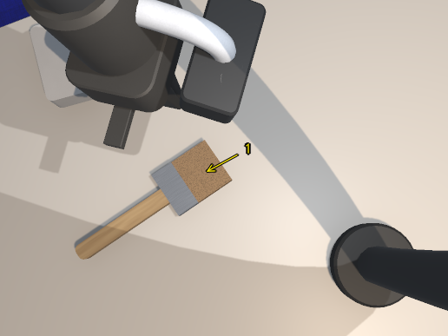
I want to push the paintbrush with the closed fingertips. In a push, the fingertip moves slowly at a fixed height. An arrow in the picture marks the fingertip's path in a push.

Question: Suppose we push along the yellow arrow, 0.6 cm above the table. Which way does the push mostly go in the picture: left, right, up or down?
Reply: left

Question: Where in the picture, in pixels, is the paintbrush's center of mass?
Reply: (166, 195)

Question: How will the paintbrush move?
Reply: It slides along with almost no turn.
